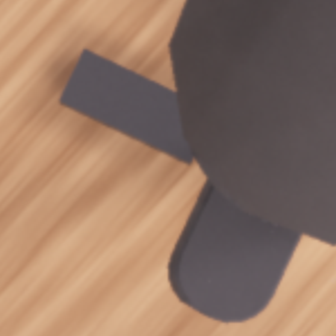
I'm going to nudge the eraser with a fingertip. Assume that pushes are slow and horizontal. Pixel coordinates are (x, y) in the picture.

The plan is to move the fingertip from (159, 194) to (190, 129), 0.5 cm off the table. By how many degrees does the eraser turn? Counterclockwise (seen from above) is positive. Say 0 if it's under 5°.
25
